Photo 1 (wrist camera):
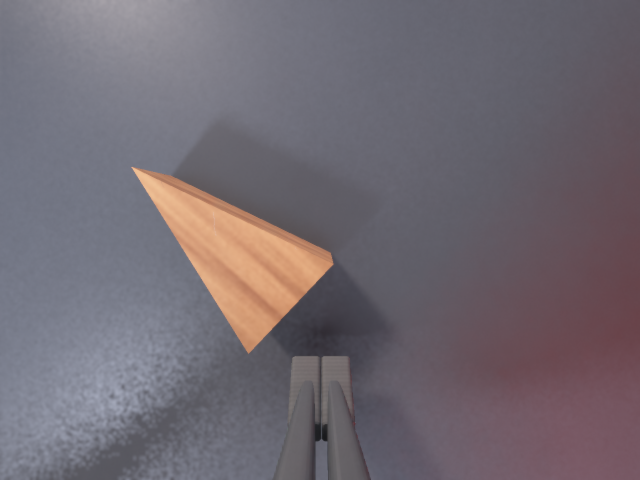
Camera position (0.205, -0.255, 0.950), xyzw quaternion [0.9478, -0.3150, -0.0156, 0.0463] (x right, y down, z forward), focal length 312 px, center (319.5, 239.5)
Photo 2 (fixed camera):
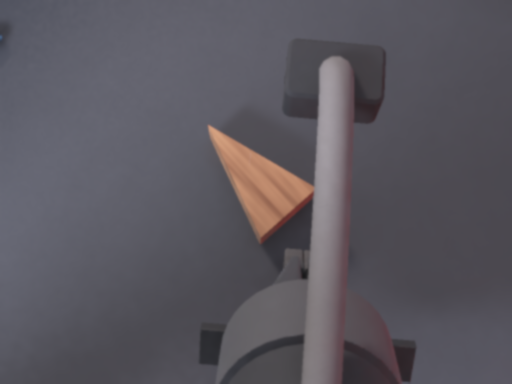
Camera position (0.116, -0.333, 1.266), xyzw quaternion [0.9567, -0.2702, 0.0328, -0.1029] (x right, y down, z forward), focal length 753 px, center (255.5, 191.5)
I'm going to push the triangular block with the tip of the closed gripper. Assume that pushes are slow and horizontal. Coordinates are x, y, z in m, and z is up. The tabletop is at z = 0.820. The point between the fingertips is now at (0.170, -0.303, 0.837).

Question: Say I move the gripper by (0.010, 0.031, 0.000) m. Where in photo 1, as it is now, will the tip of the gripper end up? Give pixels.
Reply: (292, 287)

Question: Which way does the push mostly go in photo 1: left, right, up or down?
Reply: up

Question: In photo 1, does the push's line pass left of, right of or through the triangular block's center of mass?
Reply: Right of it

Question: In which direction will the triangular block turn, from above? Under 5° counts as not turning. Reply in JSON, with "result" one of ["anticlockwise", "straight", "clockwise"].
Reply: {"result": "anticlockwise"}
